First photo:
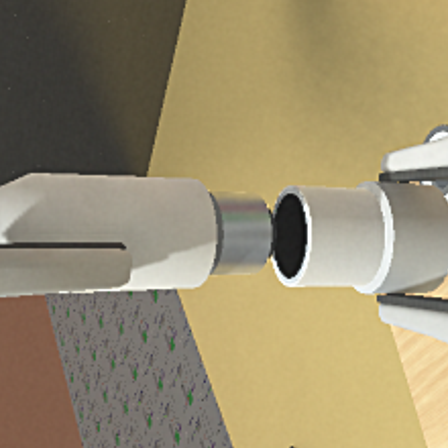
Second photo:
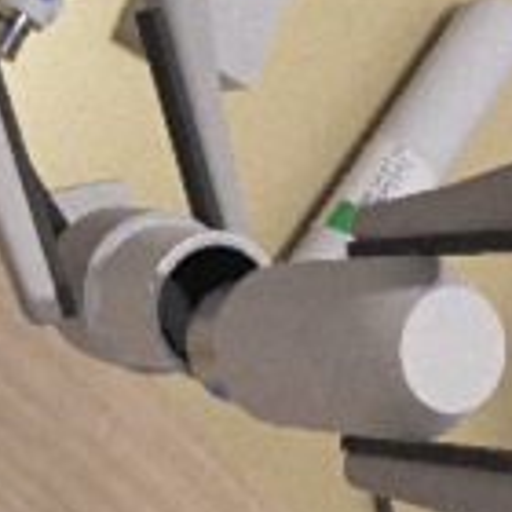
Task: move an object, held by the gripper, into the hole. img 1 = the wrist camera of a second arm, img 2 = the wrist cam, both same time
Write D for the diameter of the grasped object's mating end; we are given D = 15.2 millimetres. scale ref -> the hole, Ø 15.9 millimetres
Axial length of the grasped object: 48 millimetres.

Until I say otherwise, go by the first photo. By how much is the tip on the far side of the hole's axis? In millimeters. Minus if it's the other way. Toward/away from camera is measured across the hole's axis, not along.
4.1

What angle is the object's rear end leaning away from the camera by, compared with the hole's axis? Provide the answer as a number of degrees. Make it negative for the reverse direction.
-6

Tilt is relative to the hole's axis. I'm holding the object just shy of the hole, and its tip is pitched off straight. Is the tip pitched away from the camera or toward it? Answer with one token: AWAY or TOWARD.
AWAY
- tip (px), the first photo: (262, 233)
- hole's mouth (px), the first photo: (289, 235)
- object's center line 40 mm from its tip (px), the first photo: (41, 233)
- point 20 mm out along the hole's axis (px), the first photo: (183, 233)
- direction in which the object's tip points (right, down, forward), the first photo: [0.80, -0.02, 0.61]
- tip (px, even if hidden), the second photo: (235, 343)
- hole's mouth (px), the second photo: (215, 307)
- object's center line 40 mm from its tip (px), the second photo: (409, 348)
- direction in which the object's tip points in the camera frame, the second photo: [-0.55, -0.04, 0.83]
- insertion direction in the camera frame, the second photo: [-0.56, -0.15, 0.81]
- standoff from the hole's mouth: 3.7 mm
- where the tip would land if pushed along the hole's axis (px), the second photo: (221, 339)
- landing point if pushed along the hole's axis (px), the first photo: (280, 233)
